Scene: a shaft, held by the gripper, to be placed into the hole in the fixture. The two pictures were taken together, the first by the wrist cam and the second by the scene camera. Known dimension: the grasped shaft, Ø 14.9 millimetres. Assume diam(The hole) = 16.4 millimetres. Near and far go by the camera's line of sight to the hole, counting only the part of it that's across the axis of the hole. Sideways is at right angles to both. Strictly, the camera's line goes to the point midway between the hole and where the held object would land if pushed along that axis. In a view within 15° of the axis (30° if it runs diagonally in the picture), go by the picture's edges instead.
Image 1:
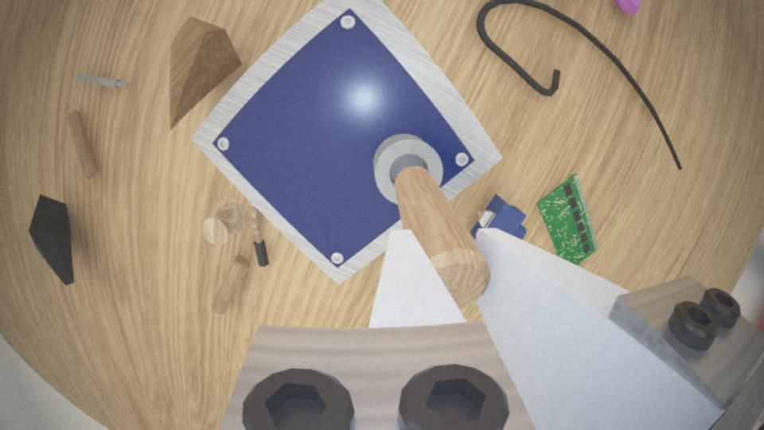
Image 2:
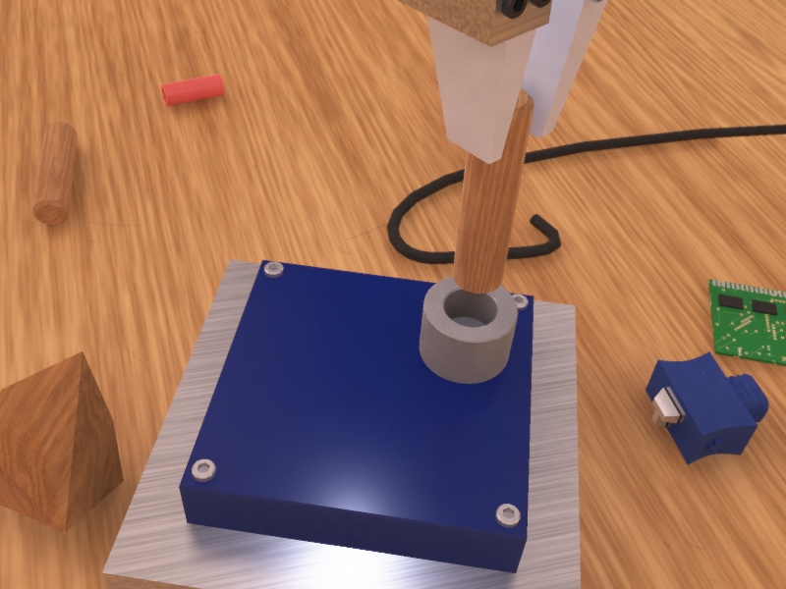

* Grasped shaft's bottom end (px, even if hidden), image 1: (413, 184)
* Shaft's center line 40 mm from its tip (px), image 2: (493, 172)
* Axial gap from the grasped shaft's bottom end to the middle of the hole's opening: 12 mm
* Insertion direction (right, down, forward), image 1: [-0.06, -0.39, 0.92]
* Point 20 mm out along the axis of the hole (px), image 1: (418, 188)
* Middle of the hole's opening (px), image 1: (409, 173)
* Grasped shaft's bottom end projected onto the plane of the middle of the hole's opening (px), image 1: (409, 175)
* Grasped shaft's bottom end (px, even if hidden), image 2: (477, 279)
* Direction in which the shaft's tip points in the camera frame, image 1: [-0.02, -0.40, 0.92]
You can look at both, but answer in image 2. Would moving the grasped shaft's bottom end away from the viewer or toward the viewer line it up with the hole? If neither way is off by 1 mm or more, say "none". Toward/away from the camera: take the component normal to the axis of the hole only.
none
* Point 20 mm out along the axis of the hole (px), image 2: (479, 258)
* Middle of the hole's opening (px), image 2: (471, 306)
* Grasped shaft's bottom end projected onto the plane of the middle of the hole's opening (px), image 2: (472, 308)
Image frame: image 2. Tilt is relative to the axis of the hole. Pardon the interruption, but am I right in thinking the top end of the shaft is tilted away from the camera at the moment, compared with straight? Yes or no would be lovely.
No
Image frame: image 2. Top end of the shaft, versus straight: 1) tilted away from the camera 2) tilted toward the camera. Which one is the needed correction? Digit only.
1
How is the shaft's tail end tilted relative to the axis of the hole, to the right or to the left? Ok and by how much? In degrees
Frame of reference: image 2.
Left, 1 degree
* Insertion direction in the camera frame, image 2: [-0.05, 0.71, 0.70]
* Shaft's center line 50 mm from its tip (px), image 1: (441, 251)
